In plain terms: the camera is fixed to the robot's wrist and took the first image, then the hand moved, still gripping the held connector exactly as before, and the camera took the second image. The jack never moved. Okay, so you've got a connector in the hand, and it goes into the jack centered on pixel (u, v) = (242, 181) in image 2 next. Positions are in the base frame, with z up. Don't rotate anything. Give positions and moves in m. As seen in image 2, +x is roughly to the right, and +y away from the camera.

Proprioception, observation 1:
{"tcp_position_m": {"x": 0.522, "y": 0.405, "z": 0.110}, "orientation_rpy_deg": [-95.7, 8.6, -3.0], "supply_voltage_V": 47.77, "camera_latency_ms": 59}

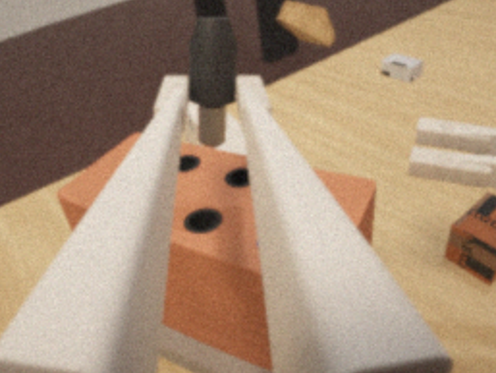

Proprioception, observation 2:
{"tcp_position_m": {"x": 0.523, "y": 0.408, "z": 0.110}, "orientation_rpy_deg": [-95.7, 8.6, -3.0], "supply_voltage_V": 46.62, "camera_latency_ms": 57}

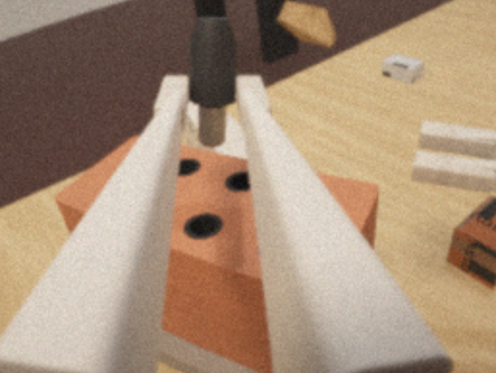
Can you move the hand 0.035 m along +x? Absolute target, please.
{"x": 0.558, "y": 0.408, "z": 0.110}
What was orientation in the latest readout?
[-95.7, 8.6, -3.0]
